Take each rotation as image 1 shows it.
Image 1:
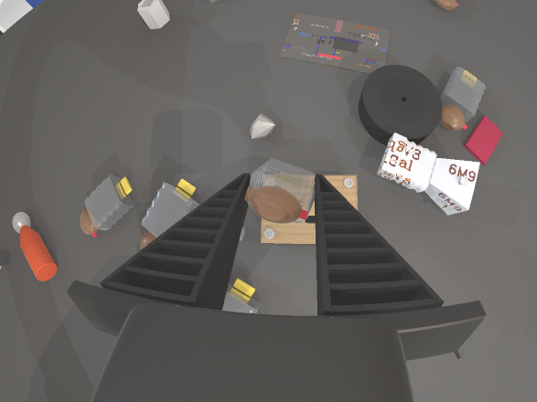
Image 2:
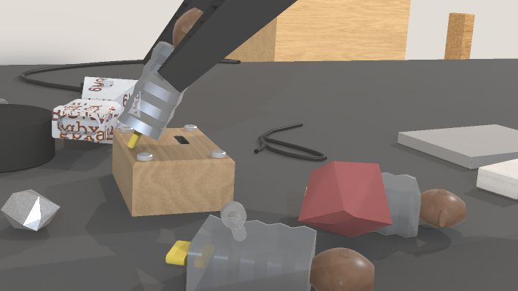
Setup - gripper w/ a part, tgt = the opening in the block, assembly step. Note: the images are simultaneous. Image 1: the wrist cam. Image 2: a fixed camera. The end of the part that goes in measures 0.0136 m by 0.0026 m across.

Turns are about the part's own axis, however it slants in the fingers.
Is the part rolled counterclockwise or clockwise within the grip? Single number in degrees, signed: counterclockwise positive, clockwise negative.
-18

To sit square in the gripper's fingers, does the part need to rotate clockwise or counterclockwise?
Counterclockwise
